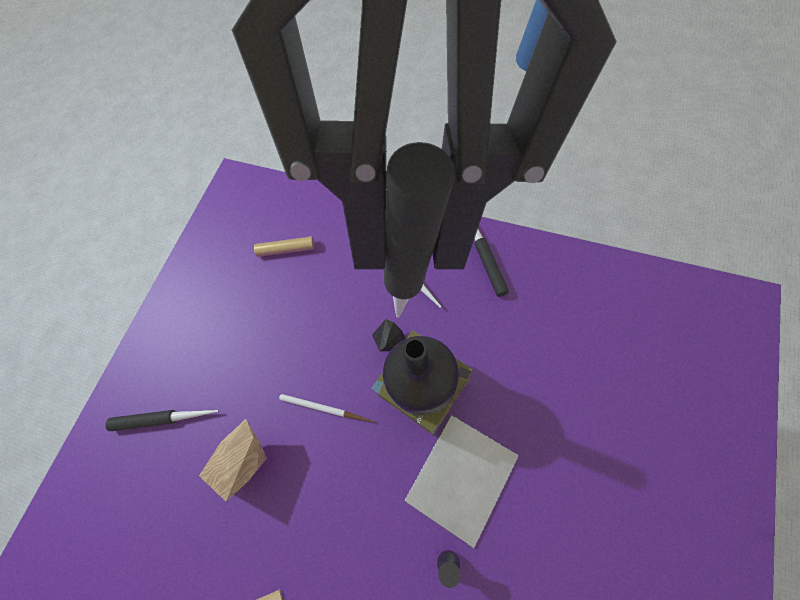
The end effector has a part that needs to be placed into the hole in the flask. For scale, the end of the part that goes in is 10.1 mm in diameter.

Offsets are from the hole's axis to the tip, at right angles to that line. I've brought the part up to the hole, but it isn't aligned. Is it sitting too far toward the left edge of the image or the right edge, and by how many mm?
The left edge, 4.5 mm
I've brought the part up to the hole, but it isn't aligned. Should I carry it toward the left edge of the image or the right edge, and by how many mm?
The right edge, 4.5 mm
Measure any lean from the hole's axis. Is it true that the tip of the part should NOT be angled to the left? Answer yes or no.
yes
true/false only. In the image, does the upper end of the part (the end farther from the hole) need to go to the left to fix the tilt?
true
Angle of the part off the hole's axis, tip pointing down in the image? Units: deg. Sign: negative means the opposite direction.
-4
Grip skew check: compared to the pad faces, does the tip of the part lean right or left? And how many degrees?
0°
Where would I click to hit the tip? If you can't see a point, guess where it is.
[398, 315]
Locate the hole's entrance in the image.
[414, 348]
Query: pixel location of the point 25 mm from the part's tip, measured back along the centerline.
[400, 301]
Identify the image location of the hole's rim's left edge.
[405, 349]
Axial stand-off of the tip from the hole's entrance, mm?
Can't tell exactly from nearly end-on: about 63 to 92 mm. A side view would help.
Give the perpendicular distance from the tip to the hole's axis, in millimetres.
4.5
